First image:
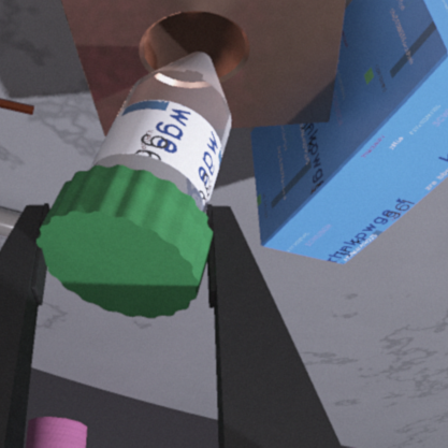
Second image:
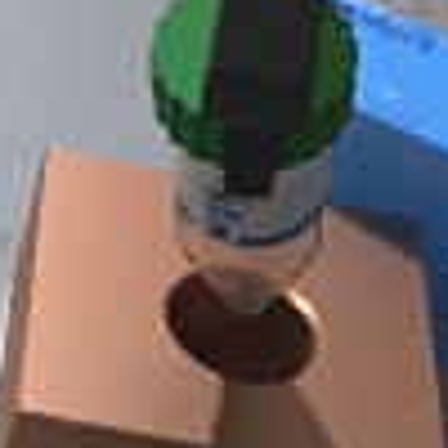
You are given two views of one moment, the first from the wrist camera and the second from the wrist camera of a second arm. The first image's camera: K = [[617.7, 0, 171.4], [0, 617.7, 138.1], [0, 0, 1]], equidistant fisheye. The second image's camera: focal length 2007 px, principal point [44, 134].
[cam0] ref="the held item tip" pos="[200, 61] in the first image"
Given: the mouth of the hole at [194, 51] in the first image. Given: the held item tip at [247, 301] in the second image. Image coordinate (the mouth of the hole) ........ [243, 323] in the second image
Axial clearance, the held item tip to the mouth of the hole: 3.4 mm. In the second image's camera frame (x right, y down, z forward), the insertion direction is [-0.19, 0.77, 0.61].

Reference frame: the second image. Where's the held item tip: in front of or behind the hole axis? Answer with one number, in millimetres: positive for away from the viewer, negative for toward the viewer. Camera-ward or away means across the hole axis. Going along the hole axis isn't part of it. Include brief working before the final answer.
The second image: tip at [247, 301], hole at [243, 323]
The first image: tip at [200, 61], hole at [194, 51]
Let g be the gap along the axis, d the offset away from the second image's camera, and s the offset to the right in the second image
s ≈ -0.6 mm
In the second image it looks 3.3 mm out along the axis: 0.75 g + 0.66 d = 3.3
In the first image it looks 1.1 mm across the axis (right is positive): 0.98 d - 0.18 s = 1.1
Solving: g = 3.5 mm, d = 1.0 mm
Answer: 1.0
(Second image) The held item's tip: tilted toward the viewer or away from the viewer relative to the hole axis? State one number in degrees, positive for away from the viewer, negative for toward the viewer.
17
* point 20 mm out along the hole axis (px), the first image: [196, 123]
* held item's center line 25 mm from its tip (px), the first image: [170, 135]
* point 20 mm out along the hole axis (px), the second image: [279, 223]
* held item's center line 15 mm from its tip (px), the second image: [249, 241]
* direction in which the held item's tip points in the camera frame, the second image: [0.06, 0.63, 0.78]
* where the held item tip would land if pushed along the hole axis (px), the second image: [241, 318]
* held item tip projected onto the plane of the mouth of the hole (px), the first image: [199, 50]
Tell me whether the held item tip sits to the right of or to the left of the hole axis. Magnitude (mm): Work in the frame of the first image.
1.1 mm right
